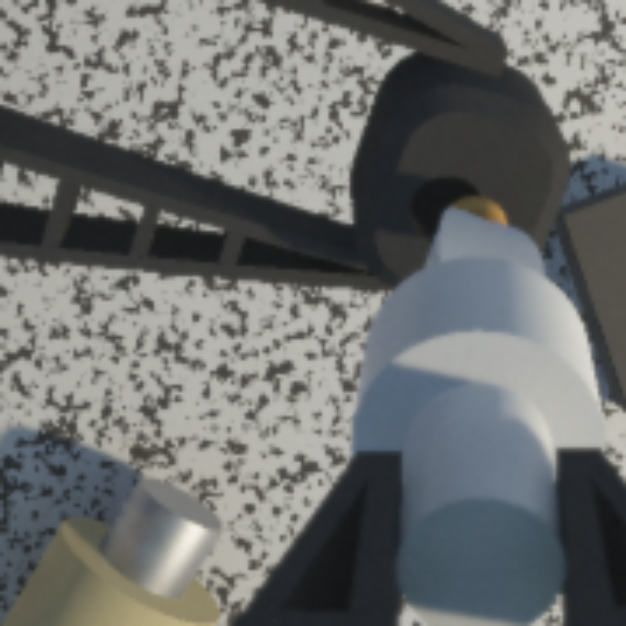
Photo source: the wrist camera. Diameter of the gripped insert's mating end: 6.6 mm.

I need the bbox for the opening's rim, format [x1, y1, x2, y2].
[409, 176, 483, 244]
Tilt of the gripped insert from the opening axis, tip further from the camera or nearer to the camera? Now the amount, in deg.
further, 5°
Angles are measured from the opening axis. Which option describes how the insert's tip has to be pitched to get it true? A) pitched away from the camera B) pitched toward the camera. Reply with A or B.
B
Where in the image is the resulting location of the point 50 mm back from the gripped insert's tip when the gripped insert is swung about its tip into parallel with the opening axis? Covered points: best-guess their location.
(553,489)
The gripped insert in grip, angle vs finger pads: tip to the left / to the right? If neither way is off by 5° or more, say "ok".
ok
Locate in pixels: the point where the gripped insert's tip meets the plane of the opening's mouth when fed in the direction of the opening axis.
(471,215)
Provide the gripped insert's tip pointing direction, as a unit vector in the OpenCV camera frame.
[-0.02, -0.15, 0.99]
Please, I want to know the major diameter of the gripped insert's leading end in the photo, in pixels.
66 px
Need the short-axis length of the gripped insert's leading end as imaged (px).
62 px
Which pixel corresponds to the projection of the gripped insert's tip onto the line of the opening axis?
(449,221)
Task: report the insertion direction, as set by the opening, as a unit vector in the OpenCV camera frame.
[-0.12, -0.20, 0.97]
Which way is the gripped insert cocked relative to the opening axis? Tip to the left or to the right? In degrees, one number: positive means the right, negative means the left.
+5
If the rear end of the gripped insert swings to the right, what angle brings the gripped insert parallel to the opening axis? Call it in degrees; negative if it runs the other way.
+5
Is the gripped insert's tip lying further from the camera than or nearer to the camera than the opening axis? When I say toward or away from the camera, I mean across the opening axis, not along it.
further
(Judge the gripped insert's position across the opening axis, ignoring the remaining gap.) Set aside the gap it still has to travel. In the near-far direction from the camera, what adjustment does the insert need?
Move it nearer the camera.
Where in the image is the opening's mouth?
(446,210)
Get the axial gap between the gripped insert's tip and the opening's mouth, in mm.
3 mm
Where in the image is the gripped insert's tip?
(474,226)
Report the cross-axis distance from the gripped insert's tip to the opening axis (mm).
3 mm
